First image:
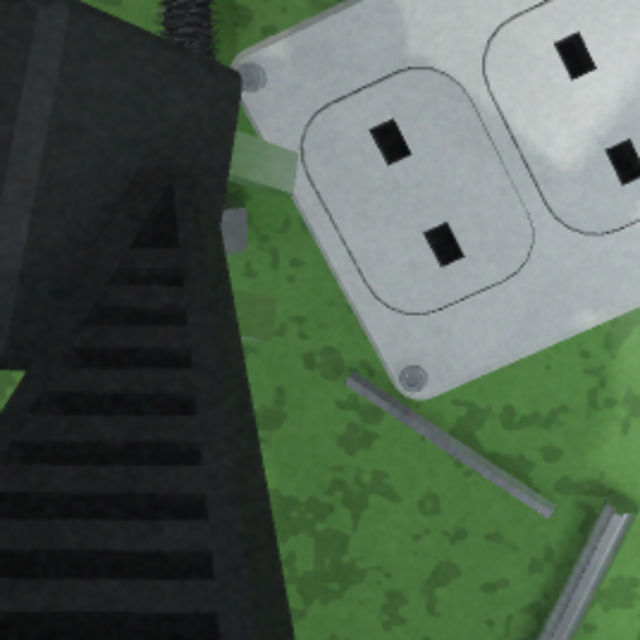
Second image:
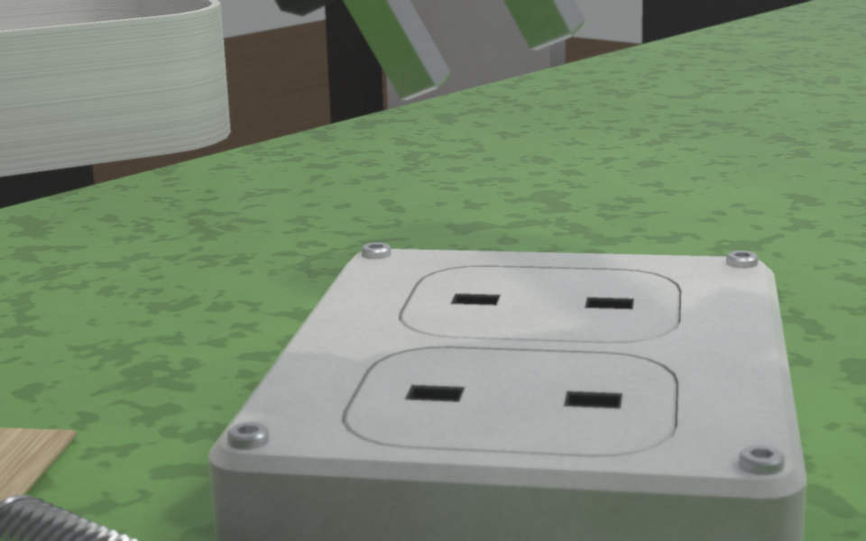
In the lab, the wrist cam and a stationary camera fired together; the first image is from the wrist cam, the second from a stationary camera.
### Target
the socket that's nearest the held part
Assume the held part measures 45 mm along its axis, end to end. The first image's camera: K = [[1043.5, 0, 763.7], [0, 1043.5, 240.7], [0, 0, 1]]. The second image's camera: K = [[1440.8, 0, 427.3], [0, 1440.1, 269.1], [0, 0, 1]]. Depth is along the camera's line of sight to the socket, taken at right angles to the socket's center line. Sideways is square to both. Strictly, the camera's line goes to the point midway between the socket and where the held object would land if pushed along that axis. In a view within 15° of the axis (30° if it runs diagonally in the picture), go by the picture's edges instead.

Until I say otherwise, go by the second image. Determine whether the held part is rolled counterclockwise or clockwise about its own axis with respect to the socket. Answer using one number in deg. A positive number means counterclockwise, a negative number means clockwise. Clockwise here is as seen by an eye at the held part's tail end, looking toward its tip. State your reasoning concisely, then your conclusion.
Across its tip, its midline runs from (410, 95) to (580, 29)
Matched to the socket, that would run from (394, 113) to (591, 12)
So it's rolled about 24° clockwise
So: -24

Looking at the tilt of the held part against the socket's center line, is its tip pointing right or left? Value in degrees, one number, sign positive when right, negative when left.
+28

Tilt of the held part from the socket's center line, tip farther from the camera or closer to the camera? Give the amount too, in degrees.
farther, 3°

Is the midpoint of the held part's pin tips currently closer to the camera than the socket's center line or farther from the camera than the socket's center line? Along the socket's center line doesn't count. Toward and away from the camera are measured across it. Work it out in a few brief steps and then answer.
The second image: tip at (490, 64), socket at (513, 396)
The first image: tip at (277, 246), socket at (417, 193)
Let g be the gap along the axis, d the offset away from the second image's camera, and s the offset to the right in the second image
s ≈ -2.3 mm
In the second image it looks 41.4 mm out along the axis: 0.92 g + 0.4 d = 41.4
In the first image it looks 21.4 mm out along the axis: 0.36 g - 0.93 d - 0.12 s = 21.4
Solving: g = 47.0 mm, d = -4.5 mm
So: closer
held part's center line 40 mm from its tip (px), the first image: (19, 181)
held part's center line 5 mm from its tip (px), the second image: (471, 29)
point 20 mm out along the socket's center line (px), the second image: (511, 258)
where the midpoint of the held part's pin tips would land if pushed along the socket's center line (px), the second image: (496, 409)
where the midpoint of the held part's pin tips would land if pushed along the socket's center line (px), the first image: (391, 196)
